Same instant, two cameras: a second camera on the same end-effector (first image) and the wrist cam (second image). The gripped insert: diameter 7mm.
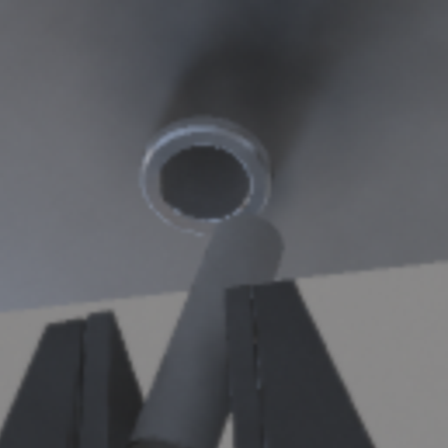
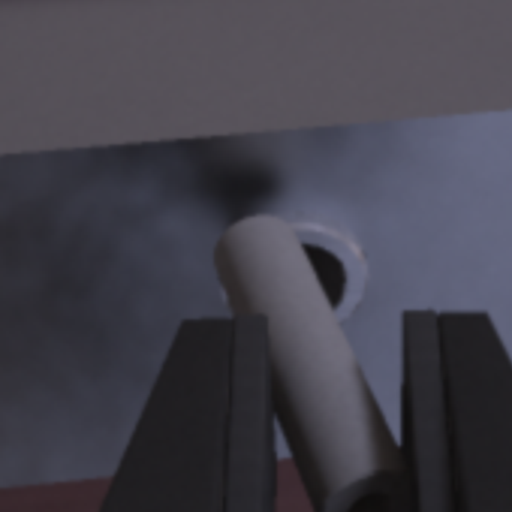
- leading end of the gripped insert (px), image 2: (255, 251)
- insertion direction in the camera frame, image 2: [-0.13, -0.65, 0.75]
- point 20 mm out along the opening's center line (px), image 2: (324, 453)
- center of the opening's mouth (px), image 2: (295, 286)
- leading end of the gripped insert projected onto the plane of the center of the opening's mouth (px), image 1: (249, 228)
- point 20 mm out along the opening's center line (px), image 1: (185, 323)

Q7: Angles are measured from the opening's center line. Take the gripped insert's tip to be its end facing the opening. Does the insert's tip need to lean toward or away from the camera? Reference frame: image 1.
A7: It needs to lean away from the camera.

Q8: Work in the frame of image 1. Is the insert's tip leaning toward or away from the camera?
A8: It's leaning toward the camera.
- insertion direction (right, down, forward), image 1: [0.09, -0.67, 0.74]
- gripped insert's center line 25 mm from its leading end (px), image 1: (179, 430)
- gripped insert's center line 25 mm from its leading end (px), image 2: (351, 465)

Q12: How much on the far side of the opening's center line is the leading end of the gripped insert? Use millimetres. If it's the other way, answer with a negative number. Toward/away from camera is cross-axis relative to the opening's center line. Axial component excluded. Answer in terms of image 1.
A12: 4.5

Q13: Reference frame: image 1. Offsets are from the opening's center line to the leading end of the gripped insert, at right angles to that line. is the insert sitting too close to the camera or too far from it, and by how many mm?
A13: too far from the camera, 4.5 mm
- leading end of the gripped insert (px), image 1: (248, 242)
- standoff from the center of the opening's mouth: 2.2 mm
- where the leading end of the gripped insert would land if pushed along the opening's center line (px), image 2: (253, 235)
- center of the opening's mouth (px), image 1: (204, 184)

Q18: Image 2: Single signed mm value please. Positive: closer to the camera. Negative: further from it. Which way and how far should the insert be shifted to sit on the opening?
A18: -6.0
